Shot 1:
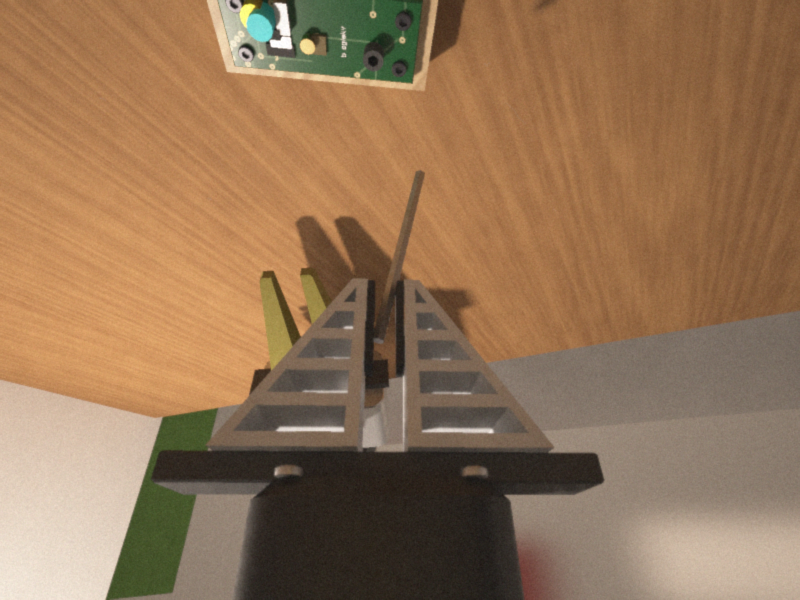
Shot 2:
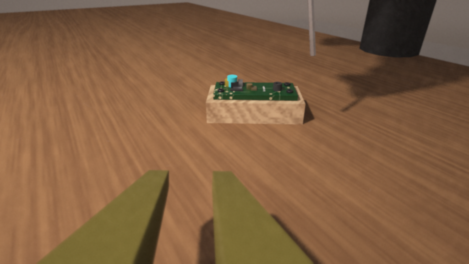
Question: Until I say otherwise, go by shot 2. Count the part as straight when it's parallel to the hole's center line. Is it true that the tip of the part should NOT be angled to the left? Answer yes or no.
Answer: no
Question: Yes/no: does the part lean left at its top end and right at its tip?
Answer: yes
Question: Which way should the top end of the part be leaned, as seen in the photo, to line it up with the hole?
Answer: Right
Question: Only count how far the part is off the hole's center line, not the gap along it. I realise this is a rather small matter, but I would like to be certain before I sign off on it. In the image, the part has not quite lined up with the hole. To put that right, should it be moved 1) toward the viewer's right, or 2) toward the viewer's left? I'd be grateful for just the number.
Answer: 2
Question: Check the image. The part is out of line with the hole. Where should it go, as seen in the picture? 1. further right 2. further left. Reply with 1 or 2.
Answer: 2
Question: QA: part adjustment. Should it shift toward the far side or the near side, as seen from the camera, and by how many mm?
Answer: Far side, 18.0 mm
